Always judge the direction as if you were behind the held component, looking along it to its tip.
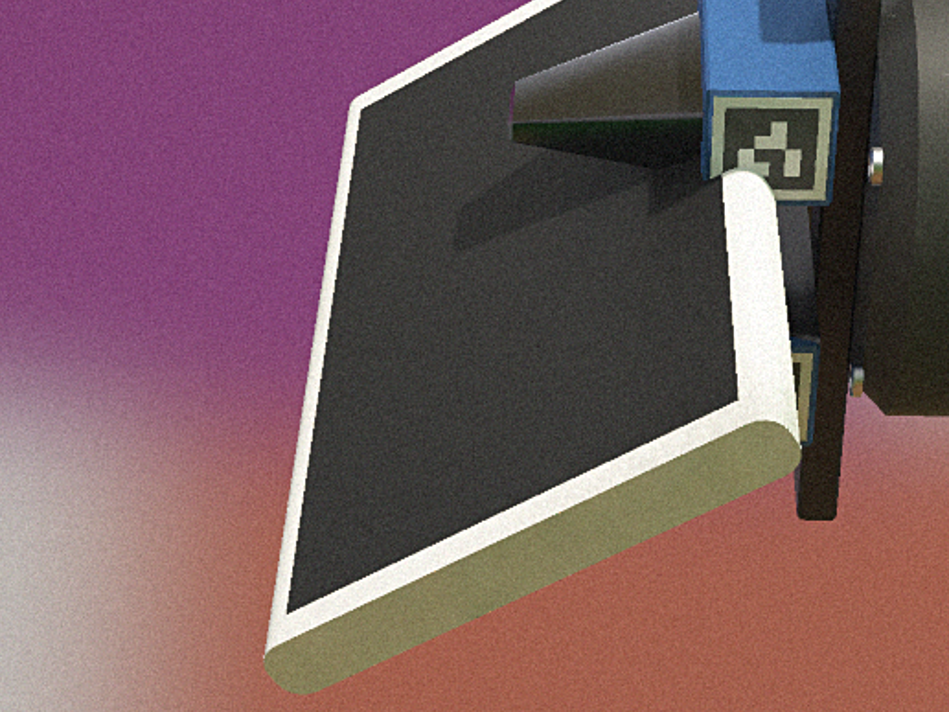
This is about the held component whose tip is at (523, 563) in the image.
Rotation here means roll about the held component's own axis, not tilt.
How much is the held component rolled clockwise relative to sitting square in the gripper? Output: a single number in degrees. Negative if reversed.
32
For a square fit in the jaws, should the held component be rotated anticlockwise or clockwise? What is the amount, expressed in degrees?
32 degrees anticlockwise
